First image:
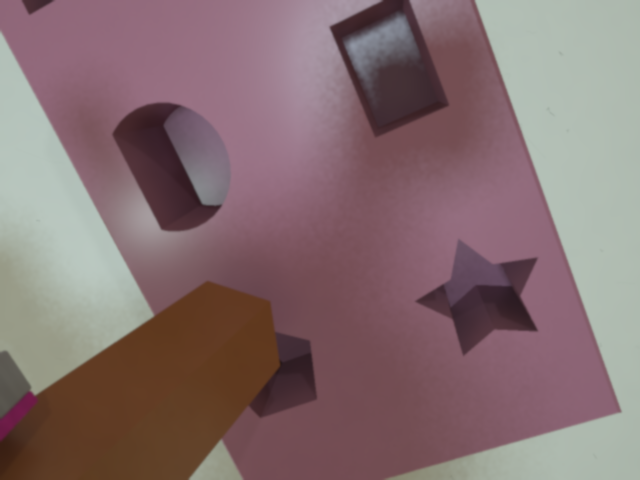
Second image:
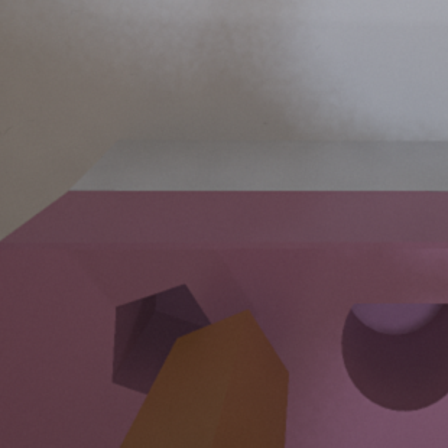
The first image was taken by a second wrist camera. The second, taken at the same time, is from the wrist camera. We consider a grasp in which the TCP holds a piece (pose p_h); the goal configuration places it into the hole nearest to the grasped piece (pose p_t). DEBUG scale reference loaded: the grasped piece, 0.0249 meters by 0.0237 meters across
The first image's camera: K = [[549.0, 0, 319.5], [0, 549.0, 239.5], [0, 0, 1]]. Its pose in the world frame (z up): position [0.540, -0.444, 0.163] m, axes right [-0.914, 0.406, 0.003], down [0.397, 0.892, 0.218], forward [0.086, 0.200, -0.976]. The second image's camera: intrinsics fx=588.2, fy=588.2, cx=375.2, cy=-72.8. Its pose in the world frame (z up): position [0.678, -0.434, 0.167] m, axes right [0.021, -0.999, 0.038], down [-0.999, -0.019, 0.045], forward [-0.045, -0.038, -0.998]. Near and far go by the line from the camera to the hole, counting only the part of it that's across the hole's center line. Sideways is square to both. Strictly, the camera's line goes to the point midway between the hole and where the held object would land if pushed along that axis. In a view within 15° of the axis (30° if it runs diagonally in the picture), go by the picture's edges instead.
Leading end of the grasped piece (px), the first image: (232,332)
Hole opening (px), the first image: (269,371)
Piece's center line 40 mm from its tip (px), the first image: (116,438)
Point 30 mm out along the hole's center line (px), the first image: (237,448)
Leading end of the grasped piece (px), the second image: (226,377)
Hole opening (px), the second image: (163,344)
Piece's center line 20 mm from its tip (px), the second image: (211,428)
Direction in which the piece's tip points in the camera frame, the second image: [-0.11, 0.27, 0.96]
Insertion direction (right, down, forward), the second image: [-0.04, 0.10, 0.99]
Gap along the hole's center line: 10.3 mm
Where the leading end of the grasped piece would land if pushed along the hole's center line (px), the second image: (236,347)
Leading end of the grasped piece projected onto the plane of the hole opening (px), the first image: (244,314)
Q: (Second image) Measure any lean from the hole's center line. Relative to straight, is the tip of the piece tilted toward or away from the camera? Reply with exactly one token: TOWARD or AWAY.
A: AWAY
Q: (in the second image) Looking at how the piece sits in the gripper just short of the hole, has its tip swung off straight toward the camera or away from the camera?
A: Its tip has swung 11° away from the camera.
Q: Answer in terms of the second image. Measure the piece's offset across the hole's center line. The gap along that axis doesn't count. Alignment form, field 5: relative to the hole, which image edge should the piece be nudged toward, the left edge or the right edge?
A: Left edge
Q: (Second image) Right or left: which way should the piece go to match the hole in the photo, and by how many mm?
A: Left, 15.4 mm
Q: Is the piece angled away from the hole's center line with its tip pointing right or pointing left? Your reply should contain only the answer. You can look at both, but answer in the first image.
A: Right
